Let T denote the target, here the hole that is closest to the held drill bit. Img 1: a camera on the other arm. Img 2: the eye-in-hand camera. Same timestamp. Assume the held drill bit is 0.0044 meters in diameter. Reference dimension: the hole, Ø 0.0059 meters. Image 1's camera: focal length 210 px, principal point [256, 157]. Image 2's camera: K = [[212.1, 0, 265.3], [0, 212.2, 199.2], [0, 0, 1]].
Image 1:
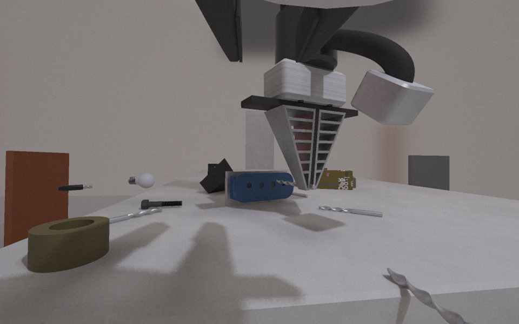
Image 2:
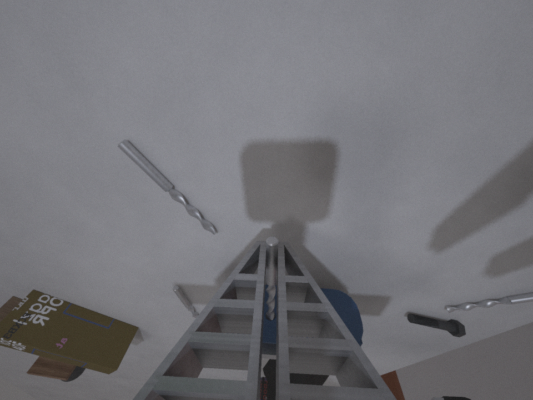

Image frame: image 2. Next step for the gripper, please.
Shift the held drill bit 0.43 cm away from the camera. Then push it straight in.
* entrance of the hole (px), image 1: [273, 184]
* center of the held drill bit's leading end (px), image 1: [277, 181]
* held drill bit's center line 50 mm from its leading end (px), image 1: [307, 186]
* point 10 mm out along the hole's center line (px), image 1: [278, 185]
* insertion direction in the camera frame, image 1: [-0.49, 0.00, 0.87]
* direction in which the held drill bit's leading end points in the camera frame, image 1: [-0.48, 0.00, 0.88]
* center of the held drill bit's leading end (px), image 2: [270, 316]
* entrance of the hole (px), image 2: [270, 314]
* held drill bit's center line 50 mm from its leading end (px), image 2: [271, 255]
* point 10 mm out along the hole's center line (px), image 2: [270, 306]
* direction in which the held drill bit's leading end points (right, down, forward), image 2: [0.00, 0.79, 0.61]
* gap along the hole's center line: 0.81 cm
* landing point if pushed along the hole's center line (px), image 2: [270, 323]
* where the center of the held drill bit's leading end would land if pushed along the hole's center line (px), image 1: [273, 180]
